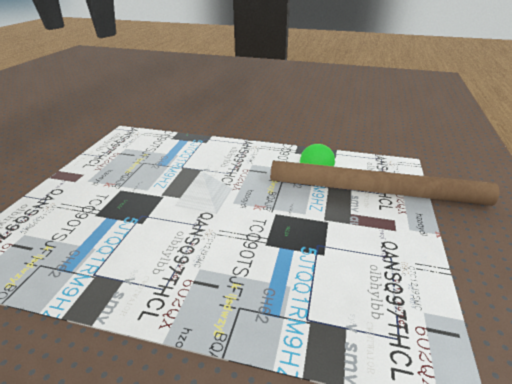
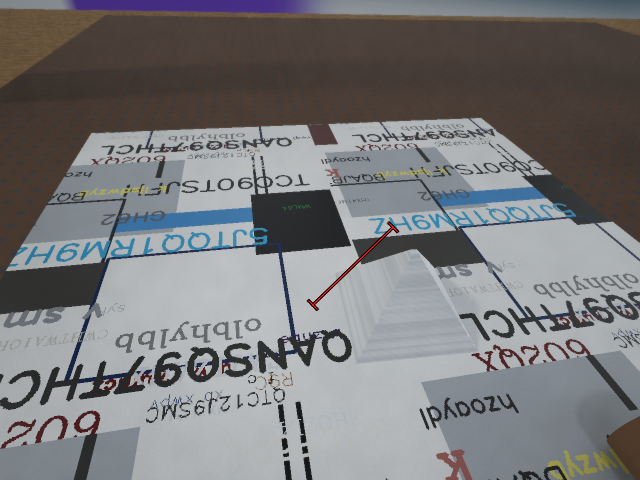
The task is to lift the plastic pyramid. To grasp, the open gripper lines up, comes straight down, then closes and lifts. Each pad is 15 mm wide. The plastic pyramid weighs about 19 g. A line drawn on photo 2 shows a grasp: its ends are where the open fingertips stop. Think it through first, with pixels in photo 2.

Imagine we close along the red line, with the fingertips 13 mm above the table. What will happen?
Open fingertips: [312, 304] and [393, 227]
Way in: clear.
The fingers overlap it by 5 mm from their tips.
They meet a corner or a slope.
That's too steep for friction to hold.
Answer: It slips out of the fingers as they lift.
